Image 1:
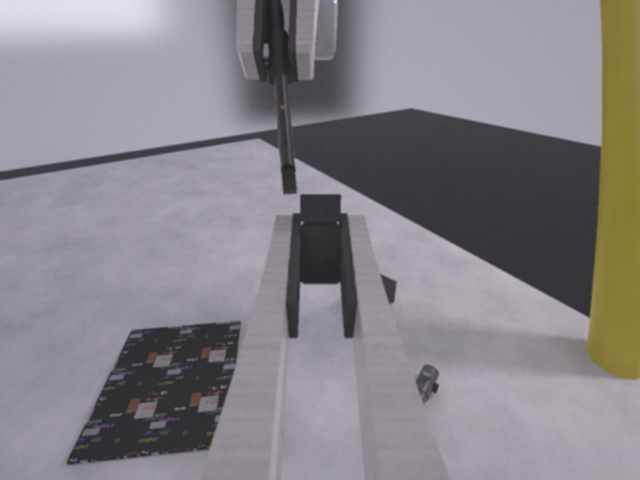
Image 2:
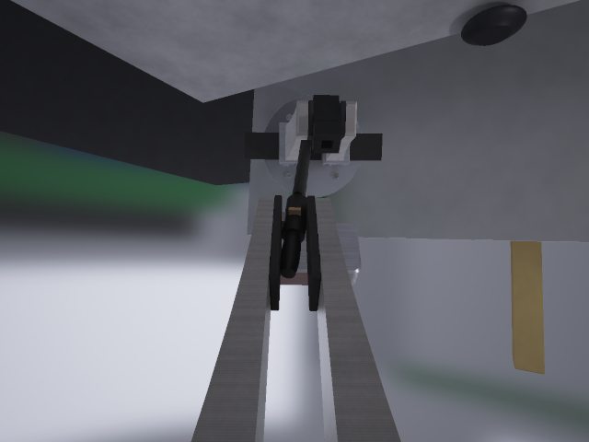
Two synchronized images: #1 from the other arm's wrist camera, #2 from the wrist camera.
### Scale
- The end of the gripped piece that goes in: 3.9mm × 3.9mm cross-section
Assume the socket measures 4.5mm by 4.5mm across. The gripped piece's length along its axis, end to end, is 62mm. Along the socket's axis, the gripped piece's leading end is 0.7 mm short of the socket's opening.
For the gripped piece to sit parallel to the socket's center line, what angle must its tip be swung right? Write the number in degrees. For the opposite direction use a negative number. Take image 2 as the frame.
-4
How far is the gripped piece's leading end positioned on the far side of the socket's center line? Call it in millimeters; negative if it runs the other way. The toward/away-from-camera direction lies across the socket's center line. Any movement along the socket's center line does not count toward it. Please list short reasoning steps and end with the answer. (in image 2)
Image 2: tip at (306, 144), socket at (327, 144)
Image 1: tip at (290, 192), socket at (320, 194)
Let g be the gap along the axis, d the offset away from image 2's camera, and s the offset to the right in image 2
s ≈ -8.2 mm
In image 2 it looks -1.0 mm out along the axis: 0.73 g + 0.68 d + 0.03 s = -1.0
In image 1 it looks 0.7 mm out along the axis: 1.0 g + 0.04 d = 0.7
Solving: g = 0.8 mm, d = -1.9 mm
So: -1.9
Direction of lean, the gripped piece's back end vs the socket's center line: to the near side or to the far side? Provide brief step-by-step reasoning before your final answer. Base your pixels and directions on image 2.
If it were straight, the gripped piece would be seen about 47° from end-on
It's seen about 32° from end-on
Its back end leans 47 - 32 = 15° to the near side, so its tip points to the far side
So: Near side
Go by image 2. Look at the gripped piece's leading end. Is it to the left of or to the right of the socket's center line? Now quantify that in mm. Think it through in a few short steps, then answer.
Tip at (306, 144), socket at (327, 144)
Gap along the axis ≈ 0.7 mm
Pushed straight in, it lands at (306, 142)
Its miss has a component of 20.8 px left
Scale that way ≈ 2.53 px/mm
Offset = 20.8 / 2.53 = 8.2 mm
So: 8.2 mm left
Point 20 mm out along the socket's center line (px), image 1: (320, 119)
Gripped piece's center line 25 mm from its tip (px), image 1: (283, 109)
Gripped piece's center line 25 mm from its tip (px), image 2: (300, 183)
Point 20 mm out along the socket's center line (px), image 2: (329, 185)
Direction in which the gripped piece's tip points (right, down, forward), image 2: [0.11, -0.70, 0.70]
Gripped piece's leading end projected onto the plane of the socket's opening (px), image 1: (290, 194)
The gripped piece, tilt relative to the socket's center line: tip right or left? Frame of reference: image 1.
Right
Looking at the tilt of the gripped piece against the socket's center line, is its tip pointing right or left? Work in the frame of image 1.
Right
